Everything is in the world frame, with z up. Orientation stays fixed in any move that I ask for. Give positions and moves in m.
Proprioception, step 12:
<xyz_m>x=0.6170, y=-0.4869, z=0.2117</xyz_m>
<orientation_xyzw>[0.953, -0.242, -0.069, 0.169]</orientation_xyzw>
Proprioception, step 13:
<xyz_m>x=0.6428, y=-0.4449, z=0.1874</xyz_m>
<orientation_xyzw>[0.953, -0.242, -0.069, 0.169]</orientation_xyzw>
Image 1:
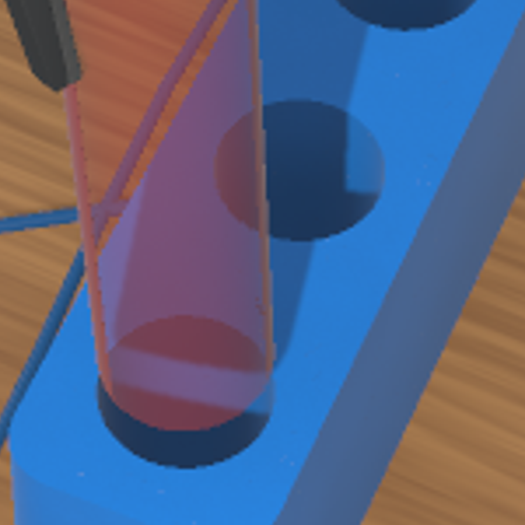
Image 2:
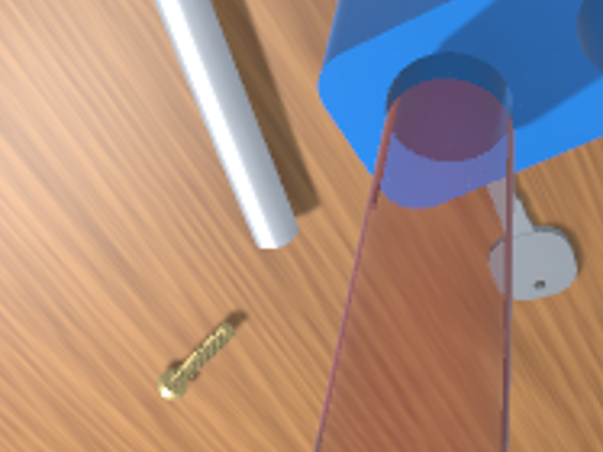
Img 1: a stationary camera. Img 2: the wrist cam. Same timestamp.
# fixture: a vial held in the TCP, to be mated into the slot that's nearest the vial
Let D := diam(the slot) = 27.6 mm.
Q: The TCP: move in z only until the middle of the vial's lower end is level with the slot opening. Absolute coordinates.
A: x=0.6428, y=-0.4449, z=0.1773
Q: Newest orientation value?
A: [0.953, -0.242, -0.069, 0.169]
